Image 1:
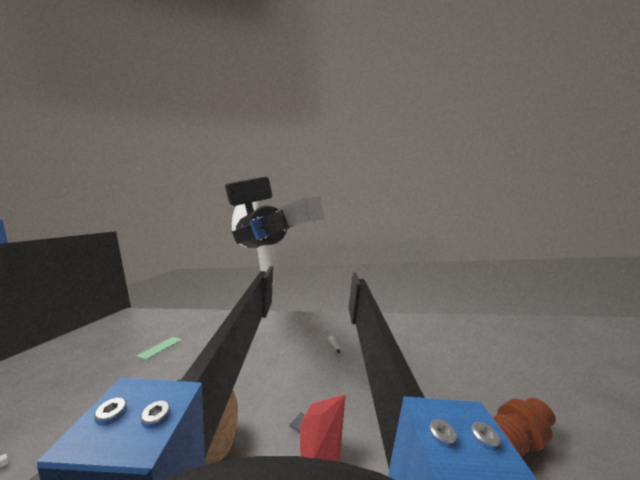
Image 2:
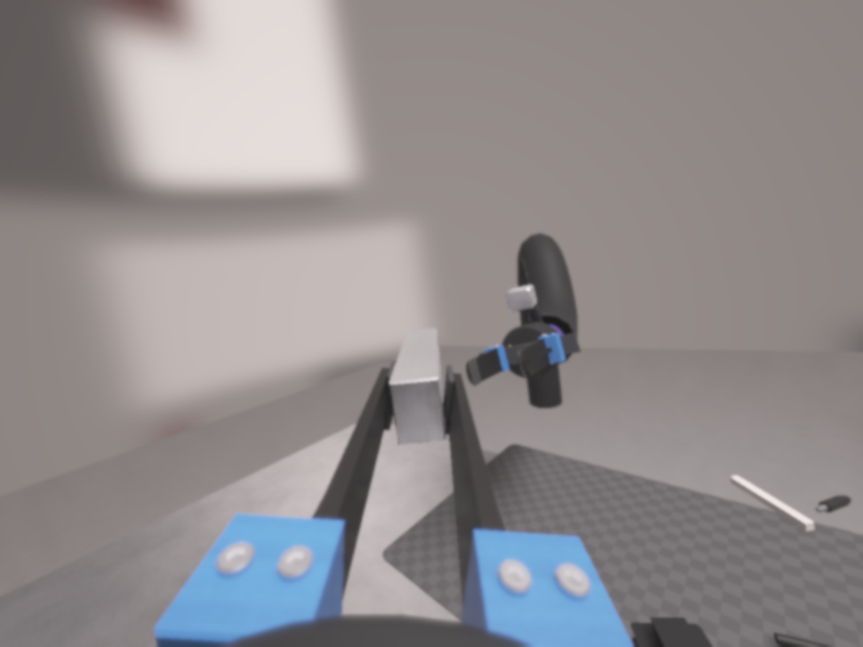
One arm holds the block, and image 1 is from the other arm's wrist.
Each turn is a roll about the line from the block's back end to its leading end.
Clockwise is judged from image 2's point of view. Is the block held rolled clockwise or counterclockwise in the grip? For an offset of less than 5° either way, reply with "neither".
counterclockwise
